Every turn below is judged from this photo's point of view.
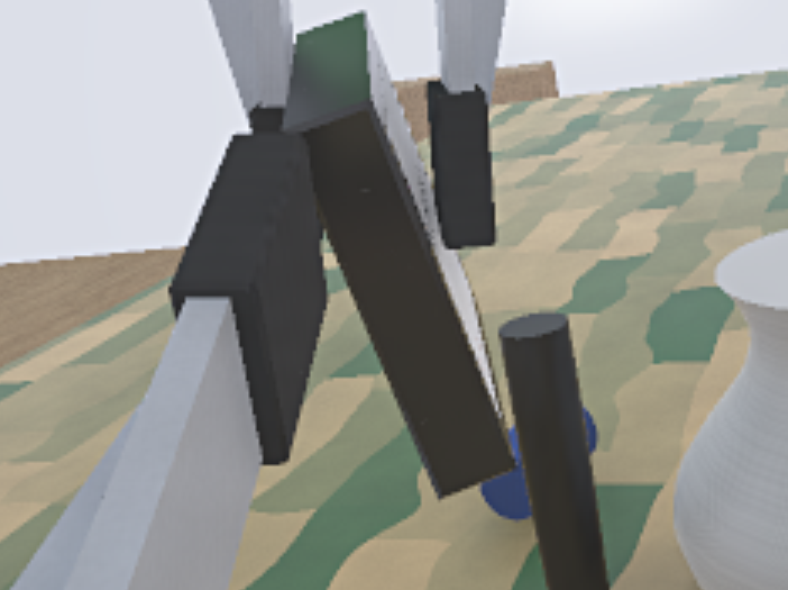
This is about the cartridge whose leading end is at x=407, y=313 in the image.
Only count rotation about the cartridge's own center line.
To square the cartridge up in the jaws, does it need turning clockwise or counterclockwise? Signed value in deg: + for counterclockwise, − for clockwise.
-16
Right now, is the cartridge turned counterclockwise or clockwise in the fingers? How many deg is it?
Counterclockwise, 16°
